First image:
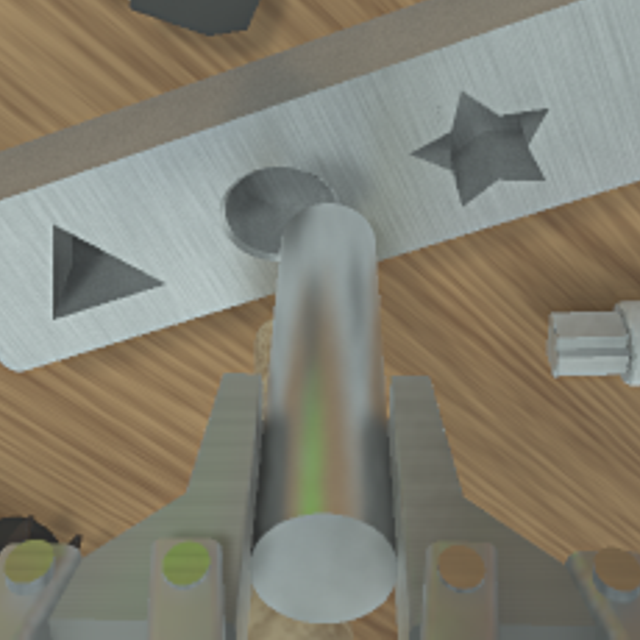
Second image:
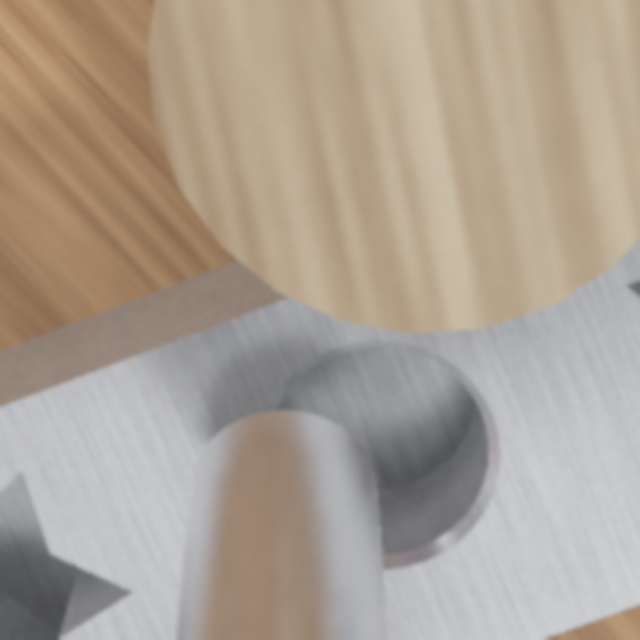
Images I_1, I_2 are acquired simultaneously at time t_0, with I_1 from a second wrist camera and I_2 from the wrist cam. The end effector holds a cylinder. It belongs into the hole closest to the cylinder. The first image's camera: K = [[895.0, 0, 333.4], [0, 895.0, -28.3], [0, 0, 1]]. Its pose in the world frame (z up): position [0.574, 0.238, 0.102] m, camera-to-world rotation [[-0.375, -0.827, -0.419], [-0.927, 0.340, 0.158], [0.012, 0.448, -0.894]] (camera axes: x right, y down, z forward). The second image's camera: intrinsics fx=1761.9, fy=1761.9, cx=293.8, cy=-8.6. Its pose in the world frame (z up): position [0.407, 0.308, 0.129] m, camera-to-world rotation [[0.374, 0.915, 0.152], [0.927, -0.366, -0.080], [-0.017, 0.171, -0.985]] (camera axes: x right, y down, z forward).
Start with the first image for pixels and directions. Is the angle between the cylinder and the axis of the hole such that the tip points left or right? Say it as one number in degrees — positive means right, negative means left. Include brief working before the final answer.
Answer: Tip at (328, 244)
50 mm back along its center line: (324, 493)
If it were straight, that would be at (330, 535)
The difference has a component of 8.0 px left
At about 8.17 px/mm, that's 8.0 / 8.17 = 1.0 mm
Its rear end leans asin(1.0 / 50) = 1° that way, so its tip points right
Answer: 1
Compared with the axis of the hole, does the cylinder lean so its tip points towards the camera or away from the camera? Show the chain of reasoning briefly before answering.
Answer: If it were straight, the cylinder would be seen about 44° from end-on
It's seen about 35° from end-on
Its rear end leans 44 - 35 = 9° towards the camera, so its tip points away from the camera
Answer: Away
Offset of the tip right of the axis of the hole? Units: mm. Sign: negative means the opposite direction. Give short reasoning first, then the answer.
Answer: Tip at (328, 244), hole at (280, 215)
Gap along the axis ≈ 7.4 mm
Pushed straight in, it lands at (328, 215)
Its miss has a component of 47.0 px right
Scale that way ≈ 5.52 px/mm
Offset = 47.0 / 5.52 = 8.5 mm
Answer: 8.5
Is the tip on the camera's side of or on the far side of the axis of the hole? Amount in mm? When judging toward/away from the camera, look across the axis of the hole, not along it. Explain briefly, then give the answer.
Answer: The first image: tip at (328, 244), hole at (280, 215)
The second image: tip at (283, 492), hole at (378, 456)
Let g be the gap along the axis, d the offset away from the first image's camera, and s the offset to the right in the first image
s ≈ 8.5 mm
In the first image it looks 4.5 mm out along the axis: 0.67 g + 0.74 d - 0.03 s = 4.5
In the second image it looks 2.5 mm out along the axis: 0.42 g - 0.9 d - 0.1 s = 2.5
Solving: g = 7.4 mm, d = -0.3 mm
Answer: 0.3 mm to the camera's side
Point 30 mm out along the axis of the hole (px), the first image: (272, 352)
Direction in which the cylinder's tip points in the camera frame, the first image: [0.00, -0.31, 0.95]
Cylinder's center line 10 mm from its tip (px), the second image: (282, 563)
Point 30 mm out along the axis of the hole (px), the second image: (390, 629)
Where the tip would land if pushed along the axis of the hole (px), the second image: (285, 456)
